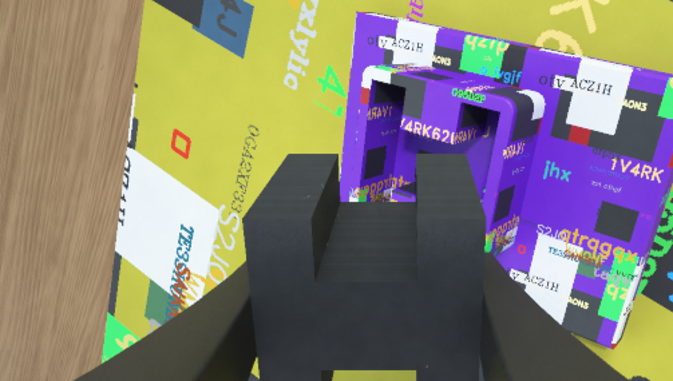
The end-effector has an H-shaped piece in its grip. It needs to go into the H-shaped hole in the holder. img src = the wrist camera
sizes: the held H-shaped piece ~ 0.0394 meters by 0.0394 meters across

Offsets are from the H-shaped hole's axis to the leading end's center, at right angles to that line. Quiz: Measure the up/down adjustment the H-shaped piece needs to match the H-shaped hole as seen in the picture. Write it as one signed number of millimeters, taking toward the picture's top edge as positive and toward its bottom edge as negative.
+13 mm
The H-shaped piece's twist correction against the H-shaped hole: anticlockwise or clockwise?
The twist correction is clockwise.
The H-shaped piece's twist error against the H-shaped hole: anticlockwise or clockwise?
The twist error is anticlockwise.
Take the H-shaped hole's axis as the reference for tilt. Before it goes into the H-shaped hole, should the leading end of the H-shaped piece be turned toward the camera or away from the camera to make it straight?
toward
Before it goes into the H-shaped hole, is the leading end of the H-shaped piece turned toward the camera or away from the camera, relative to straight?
away
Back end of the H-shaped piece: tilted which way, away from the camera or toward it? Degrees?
Toward the camera, 28°
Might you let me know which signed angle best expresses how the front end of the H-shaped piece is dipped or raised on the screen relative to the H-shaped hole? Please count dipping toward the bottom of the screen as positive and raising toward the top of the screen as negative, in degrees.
-16°
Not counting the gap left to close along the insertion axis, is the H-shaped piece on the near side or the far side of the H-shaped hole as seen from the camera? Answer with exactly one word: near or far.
near
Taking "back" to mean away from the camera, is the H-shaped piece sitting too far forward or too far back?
too far forward
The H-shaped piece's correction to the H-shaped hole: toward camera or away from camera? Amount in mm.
Away from camera, 4 mm.
